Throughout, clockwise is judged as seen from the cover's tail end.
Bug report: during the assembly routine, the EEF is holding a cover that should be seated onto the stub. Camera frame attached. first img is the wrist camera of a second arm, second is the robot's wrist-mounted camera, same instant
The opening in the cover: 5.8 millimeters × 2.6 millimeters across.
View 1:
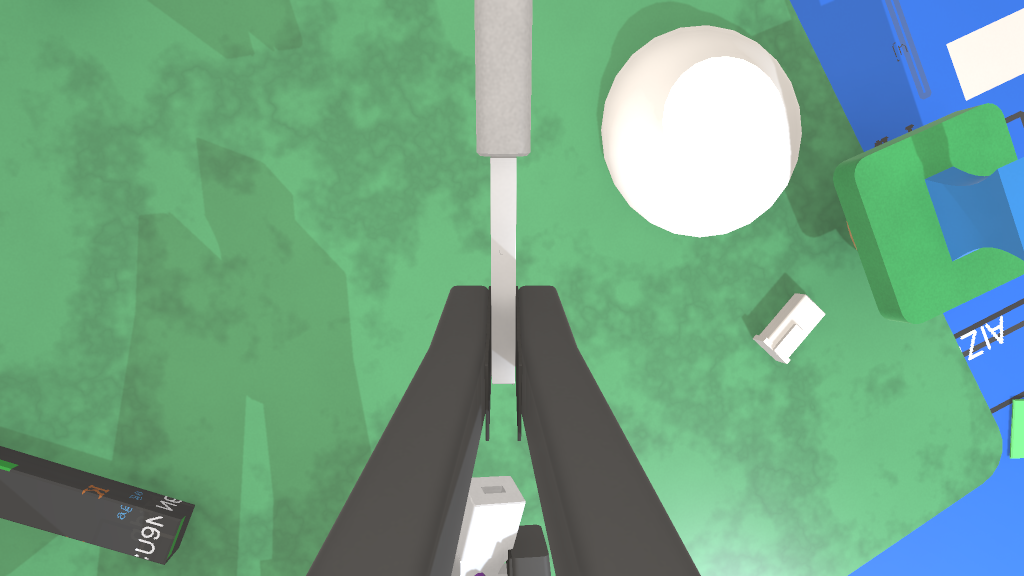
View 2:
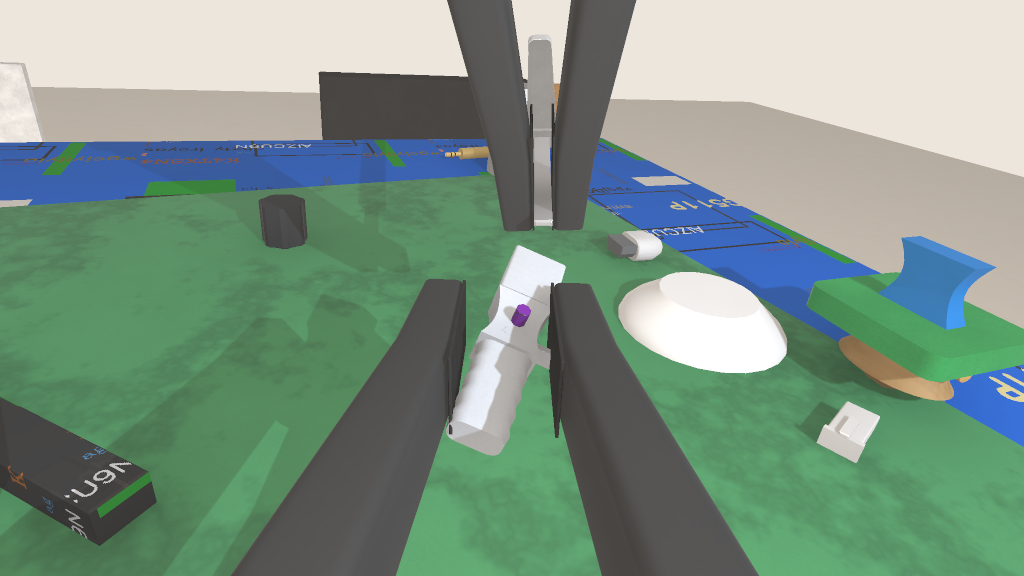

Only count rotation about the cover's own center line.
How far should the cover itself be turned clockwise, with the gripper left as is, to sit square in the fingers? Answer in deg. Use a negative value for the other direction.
-18
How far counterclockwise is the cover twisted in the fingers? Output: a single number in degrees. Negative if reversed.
-18
